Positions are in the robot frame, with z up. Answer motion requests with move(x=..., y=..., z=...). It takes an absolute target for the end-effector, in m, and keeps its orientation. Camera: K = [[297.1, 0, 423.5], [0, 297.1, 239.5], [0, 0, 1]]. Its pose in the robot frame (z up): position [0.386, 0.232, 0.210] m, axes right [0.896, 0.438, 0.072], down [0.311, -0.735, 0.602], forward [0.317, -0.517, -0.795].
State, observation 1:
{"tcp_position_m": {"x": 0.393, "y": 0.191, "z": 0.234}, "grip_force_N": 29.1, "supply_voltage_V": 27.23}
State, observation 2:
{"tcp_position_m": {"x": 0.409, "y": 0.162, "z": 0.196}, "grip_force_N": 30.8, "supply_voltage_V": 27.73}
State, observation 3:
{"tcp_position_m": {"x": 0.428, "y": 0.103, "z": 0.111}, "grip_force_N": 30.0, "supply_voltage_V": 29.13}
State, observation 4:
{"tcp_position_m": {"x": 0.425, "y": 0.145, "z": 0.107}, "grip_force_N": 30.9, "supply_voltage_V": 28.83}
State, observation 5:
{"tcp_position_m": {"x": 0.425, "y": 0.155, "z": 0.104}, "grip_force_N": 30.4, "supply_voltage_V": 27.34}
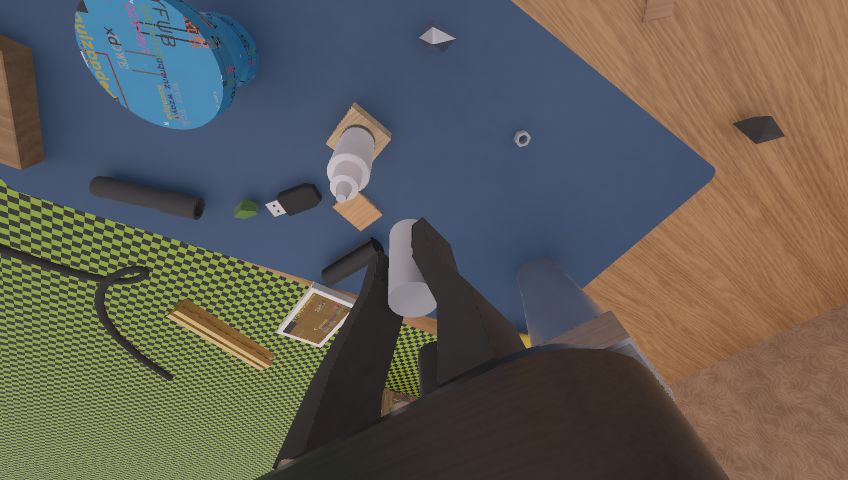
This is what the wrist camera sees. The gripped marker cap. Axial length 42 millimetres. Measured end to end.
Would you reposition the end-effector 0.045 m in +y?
move(x=0.425, y=0.200, z=0.104)
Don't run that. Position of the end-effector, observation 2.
{"x": 0.409, "y": 0.162, "z": 0.196}
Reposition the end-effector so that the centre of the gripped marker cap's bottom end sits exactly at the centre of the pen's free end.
move(x=0.389, y=0.160, z=0.102)
